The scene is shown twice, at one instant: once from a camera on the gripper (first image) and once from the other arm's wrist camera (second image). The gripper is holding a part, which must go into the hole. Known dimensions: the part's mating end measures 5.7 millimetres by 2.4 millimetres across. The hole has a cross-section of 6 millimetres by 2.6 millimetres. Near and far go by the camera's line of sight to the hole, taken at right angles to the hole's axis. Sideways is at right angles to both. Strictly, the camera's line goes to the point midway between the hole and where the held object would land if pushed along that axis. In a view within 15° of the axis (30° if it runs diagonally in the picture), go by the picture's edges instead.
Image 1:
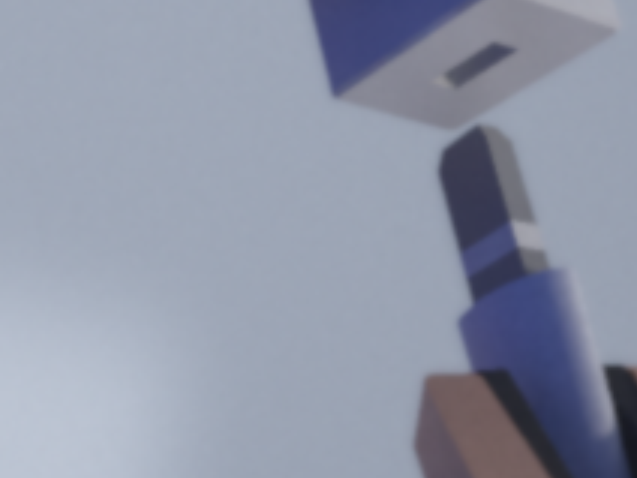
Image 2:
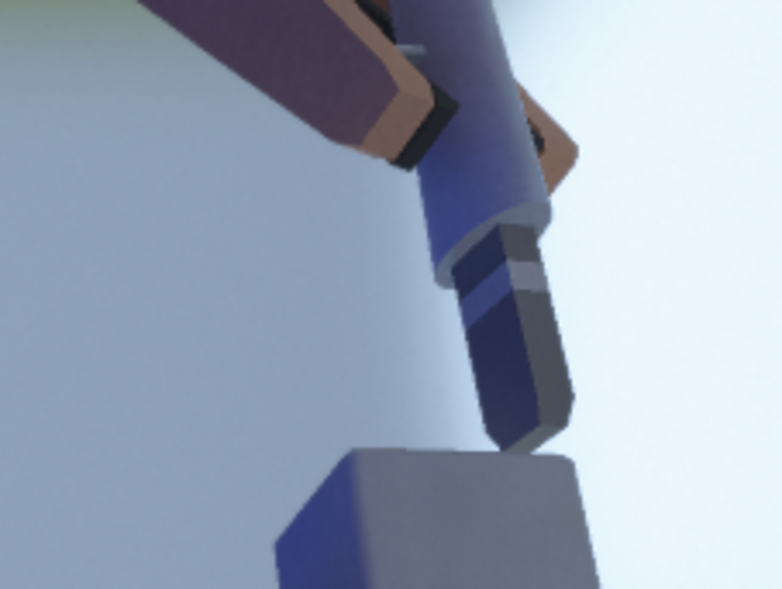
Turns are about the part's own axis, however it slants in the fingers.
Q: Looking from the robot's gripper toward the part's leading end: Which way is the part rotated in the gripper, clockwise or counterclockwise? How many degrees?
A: Clockwise, 21 degrees
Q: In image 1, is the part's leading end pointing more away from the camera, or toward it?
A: Away
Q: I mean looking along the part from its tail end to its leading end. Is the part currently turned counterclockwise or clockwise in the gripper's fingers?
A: Clockwise
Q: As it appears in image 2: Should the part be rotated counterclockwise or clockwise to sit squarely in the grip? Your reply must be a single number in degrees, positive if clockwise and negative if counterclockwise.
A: 21
